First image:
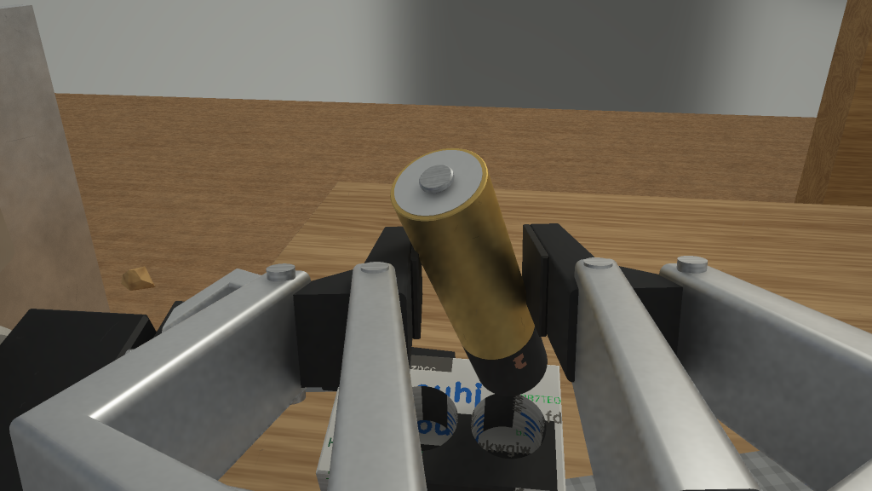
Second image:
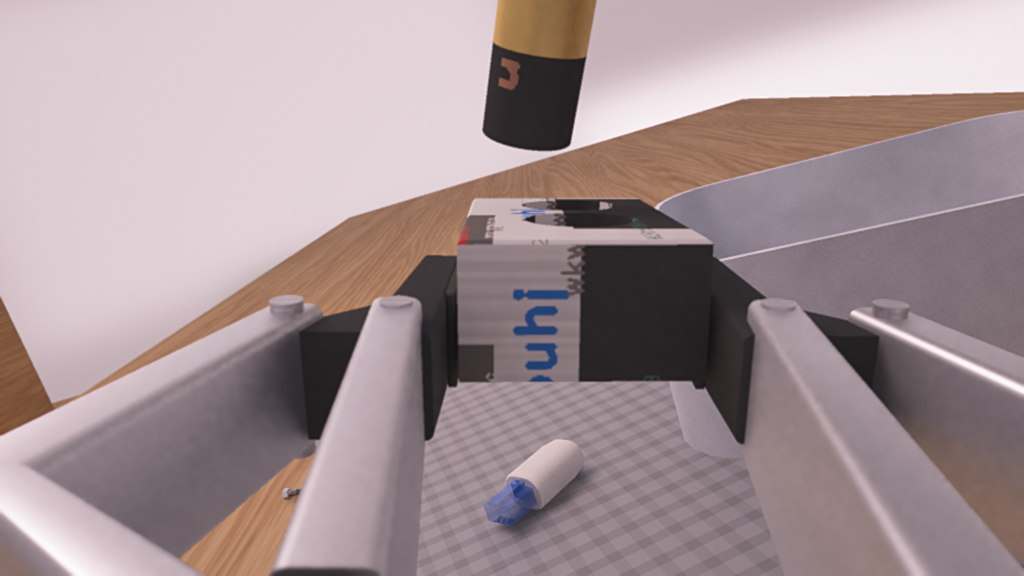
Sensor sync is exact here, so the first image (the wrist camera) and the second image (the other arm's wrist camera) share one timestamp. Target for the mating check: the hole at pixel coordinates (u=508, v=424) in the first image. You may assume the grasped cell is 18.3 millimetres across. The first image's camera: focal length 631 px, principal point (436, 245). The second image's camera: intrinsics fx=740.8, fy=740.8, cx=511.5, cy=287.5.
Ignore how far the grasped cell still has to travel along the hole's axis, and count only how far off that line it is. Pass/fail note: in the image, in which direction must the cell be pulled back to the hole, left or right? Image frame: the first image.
Right
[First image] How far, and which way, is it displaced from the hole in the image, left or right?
0.8 mm left
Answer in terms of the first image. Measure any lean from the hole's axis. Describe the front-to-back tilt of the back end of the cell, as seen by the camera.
Leaning toward the camera
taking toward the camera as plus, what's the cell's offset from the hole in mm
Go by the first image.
-8.7 mm
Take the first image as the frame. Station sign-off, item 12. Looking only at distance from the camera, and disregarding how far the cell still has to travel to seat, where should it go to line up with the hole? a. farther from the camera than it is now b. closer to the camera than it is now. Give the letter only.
b
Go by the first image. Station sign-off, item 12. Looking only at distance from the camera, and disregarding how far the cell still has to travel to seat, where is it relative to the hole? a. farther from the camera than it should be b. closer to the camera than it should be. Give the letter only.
a
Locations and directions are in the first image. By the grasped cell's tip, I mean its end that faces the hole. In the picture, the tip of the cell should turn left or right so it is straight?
left
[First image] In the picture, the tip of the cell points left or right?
right
